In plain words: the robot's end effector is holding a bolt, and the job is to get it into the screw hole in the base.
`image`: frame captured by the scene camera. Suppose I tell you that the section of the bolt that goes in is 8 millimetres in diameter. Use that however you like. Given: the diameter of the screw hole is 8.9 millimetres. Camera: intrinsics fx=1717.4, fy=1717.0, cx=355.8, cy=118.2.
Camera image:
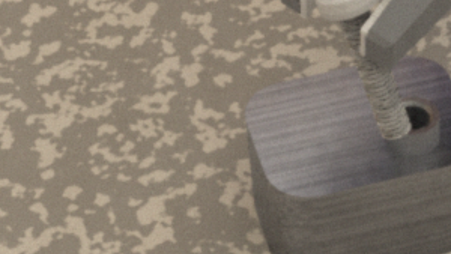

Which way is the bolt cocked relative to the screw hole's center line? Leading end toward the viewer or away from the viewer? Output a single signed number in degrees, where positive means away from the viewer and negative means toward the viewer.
-11
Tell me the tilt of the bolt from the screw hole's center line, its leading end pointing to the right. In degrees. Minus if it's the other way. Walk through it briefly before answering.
Leading end at (396, 130)
30 mm back along its center line: (359, 29)
If it were straight, that would be at (394, 39)
The difference has a component of 35.3 px to the left
At about 4.21 px/mm, that's 35.3 / 4.21 = 8.4 mm
Its rear end leans asin(8.4 / 30) = 16° that way, so its leading end points to the right
=> 16
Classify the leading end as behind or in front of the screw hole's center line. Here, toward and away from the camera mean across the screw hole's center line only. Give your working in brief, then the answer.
Leading end at (396, 130), screw hole at (412, 115)
Gap along the axis ≈ 1.4 mm
Pushed straight in, it lands at (396, 134)
Its miss has a component of 19.0 px toward the viewer
Scale that way ≈ 2.78 px/mm
Offset = 19.0 / 2.78 = 6.8 mm
=> in front
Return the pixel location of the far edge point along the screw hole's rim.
(411, 103)
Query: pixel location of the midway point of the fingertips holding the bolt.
(331, 25)
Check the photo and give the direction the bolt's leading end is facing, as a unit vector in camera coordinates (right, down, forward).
[0.30, 0.81, 0.51]
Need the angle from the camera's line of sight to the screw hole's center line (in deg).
46 degrees
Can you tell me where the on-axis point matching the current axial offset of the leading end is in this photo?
(412, 111)
